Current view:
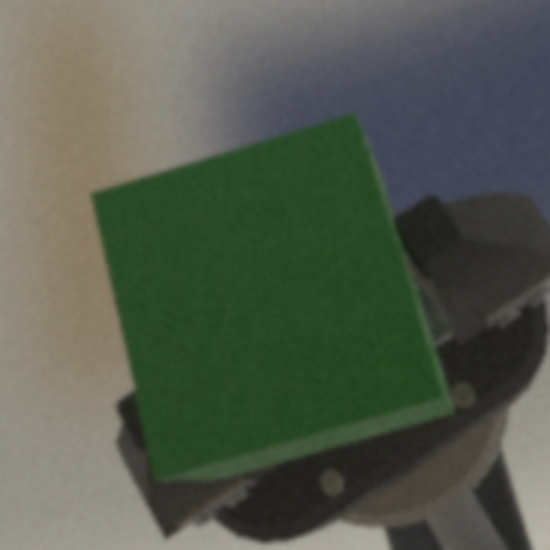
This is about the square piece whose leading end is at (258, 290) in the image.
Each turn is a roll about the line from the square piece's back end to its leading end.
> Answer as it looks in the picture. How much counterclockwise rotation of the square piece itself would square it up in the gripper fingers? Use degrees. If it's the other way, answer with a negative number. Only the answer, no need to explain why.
16.7
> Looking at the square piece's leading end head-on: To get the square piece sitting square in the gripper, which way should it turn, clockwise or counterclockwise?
counterclockwise
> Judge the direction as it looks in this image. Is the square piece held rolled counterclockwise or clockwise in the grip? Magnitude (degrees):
clockwise, 16.7°
